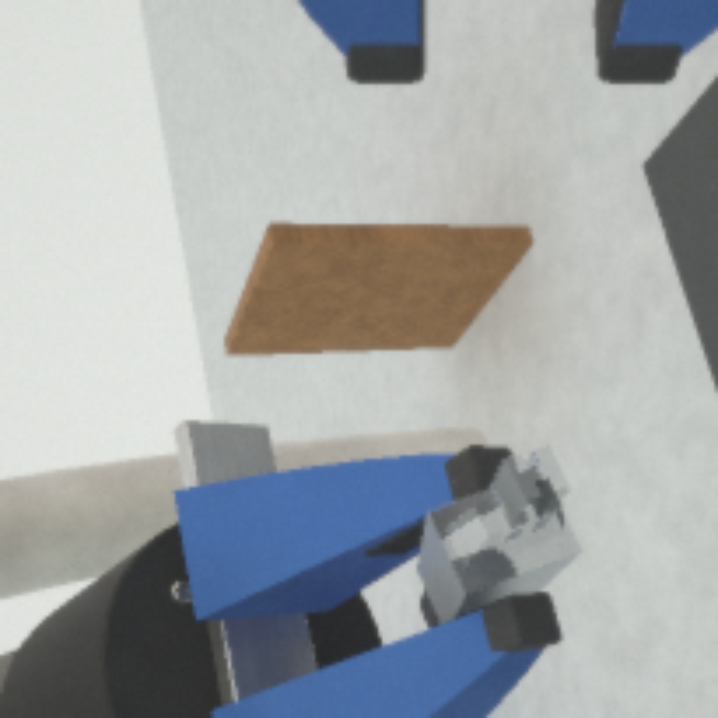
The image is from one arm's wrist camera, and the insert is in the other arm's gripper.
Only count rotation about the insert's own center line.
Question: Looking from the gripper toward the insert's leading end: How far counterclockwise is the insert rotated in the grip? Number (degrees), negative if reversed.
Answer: -10
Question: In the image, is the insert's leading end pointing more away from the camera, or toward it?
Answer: toward
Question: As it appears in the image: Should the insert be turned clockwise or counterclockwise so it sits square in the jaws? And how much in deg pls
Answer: clockwise, 10°
